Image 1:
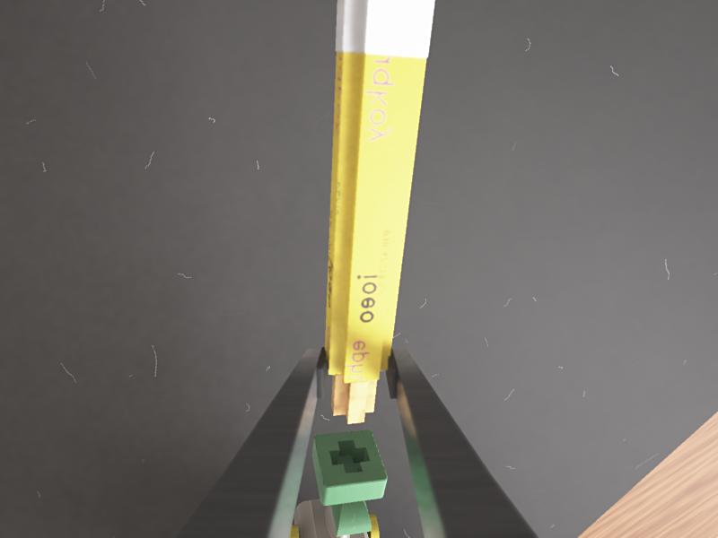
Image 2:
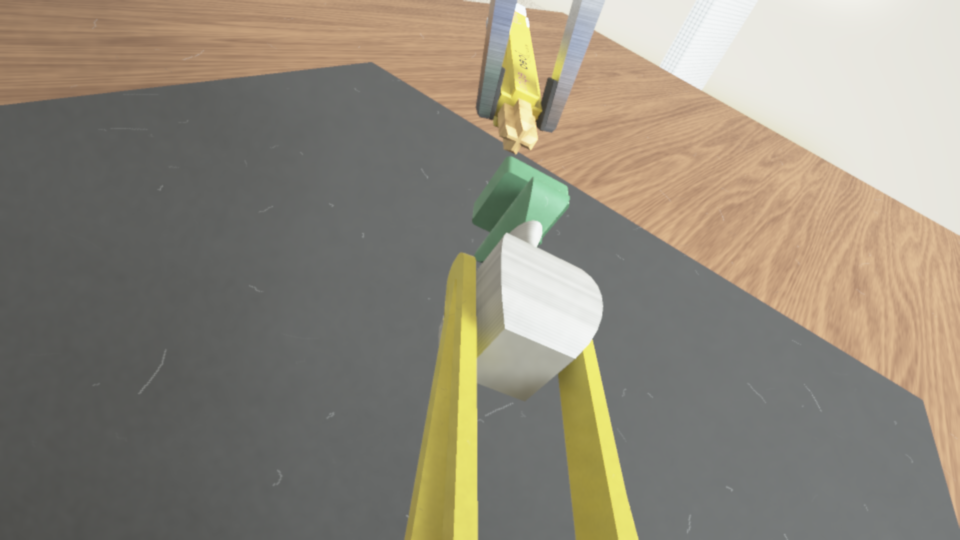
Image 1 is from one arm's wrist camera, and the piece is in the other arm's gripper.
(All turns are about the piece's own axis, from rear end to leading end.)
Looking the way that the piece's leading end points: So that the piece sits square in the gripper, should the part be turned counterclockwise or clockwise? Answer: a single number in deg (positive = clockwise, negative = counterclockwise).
-3
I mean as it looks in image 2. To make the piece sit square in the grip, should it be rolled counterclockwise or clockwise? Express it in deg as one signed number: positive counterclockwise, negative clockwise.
3
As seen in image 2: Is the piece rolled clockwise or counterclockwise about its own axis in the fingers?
clockwise
